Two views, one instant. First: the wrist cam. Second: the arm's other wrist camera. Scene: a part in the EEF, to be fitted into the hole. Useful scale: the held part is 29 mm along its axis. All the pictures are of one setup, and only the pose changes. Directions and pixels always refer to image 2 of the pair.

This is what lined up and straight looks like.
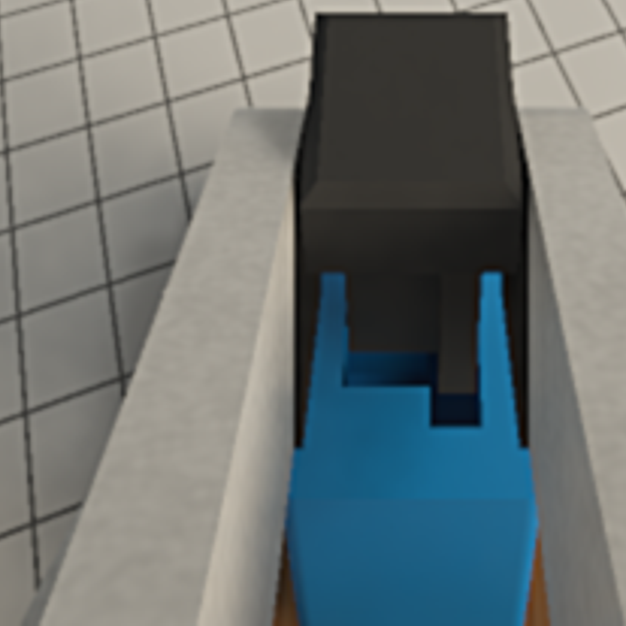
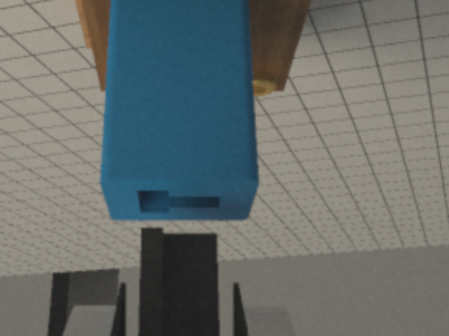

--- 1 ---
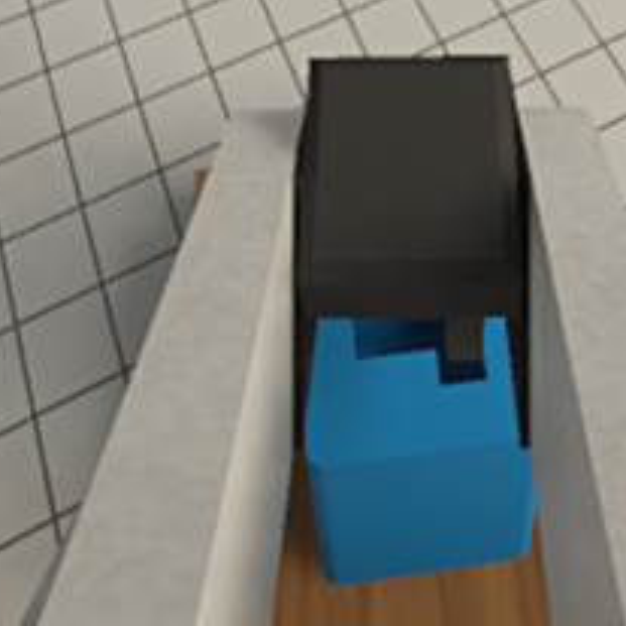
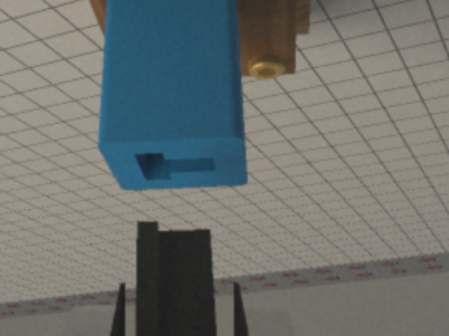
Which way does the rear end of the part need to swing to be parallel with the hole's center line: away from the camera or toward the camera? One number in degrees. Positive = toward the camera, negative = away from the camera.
-9.5
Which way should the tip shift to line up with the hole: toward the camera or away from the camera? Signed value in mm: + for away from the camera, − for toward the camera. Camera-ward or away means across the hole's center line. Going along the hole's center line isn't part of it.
2.1
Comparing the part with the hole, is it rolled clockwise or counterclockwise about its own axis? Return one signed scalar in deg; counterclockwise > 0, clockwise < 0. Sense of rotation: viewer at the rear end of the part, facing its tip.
-6.7
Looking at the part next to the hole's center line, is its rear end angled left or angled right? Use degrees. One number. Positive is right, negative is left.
1.3
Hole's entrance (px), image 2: [177, 166]
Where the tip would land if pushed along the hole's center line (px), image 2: [174, 160]
